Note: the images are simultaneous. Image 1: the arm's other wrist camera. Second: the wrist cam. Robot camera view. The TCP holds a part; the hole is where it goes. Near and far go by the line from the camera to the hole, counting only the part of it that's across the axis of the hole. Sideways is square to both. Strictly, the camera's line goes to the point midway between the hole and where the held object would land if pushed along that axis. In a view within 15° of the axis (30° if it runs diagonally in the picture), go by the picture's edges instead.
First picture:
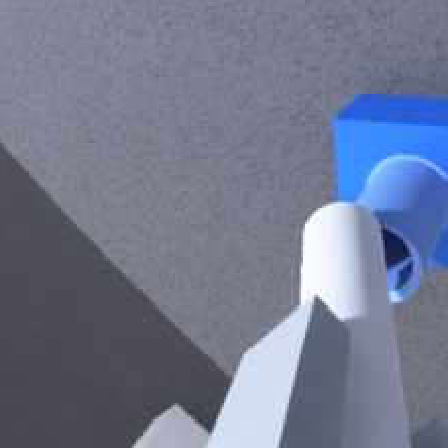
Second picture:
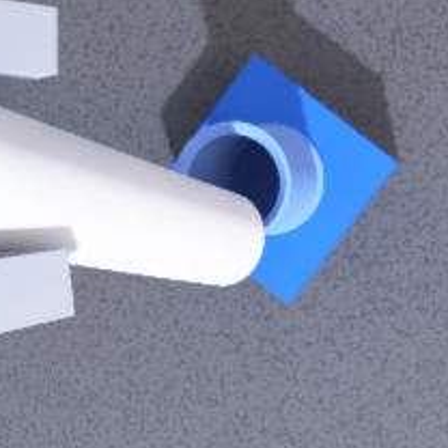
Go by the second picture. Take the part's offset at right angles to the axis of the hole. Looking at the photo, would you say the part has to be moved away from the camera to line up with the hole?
No

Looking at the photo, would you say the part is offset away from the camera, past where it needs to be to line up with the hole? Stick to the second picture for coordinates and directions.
Yes

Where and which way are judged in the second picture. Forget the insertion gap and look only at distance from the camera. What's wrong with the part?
Too far from the camera.

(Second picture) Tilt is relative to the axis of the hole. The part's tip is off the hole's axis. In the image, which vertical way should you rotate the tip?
Up

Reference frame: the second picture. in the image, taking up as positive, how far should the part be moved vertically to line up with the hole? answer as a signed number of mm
+13.6 mm

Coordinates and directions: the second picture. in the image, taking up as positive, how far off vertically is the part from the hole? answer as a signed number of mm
-13.6 mm

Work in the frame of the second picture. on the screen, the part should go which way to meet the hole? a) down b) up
b

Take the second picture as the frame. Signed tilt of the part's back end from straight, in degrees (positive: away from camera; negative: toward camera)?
+14°

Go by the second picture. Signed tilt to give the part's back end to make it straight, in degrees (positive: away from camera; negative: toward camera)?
-14°

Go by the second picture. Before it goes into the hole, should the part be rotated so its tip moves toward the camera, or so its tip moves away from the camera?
It should be rotated so its tip moves away from the camera.
